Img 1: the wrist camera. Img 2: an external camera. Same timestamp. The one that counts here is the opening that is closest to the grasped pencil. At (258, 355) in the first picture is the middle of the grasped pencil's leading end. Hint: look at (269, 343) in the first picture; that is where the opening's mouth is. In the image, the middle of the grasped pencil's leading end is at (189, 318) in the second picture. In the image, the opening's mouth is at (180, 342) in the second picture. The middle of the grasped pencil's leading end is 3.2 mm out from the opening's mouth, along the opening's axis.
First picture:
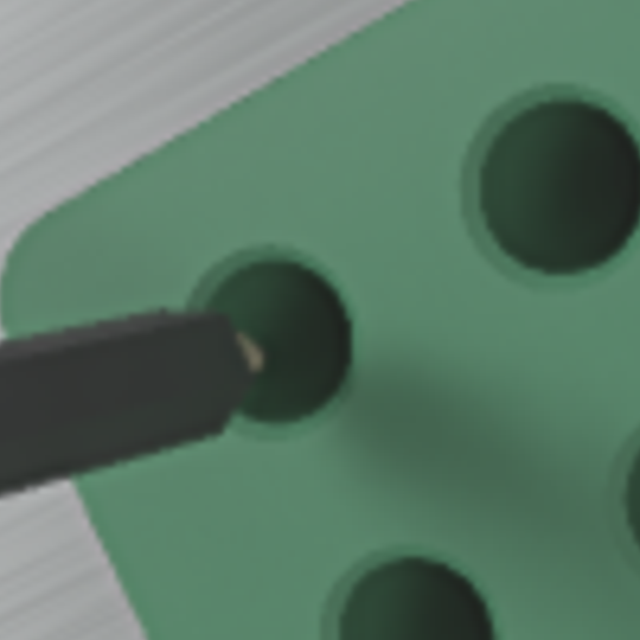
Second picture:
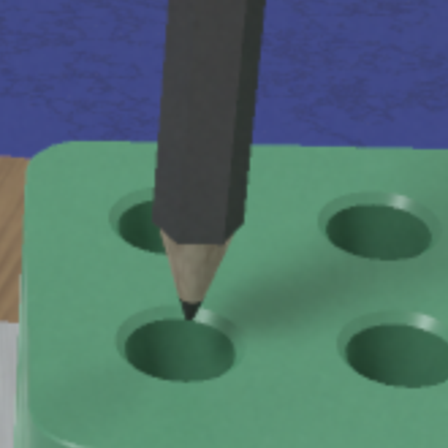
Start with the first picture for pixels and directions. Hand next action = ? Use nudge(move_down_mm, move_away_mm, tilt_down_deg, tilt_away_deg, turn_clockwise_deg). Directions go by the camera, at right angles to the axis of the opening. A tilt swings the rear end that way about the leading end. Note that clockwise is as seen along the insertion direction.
nudge(-0.6, 0.3, 0, 0, 0)

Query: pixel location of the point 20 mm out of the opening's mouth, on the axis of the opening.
(159, 370)

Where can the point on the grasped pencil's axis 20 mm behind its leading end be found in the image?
(146, 382)

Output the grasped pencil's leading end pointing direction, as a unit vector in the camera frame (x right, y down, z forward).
[0.48, -0.22, 0.85]

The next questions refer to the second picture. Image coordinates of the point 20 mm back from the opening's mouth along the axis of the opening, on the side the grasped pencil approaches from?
(194, 187)

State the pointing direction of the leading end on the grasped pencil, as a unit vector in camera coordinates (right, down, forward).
[-0.01, 0.78, 0.62]

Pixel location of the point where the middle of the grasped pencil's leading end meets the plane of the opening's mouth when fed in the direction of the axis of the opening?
(187, 342)

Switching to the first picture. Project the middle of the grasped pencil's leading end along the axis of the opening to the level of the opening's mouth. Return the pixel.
(275, 351)
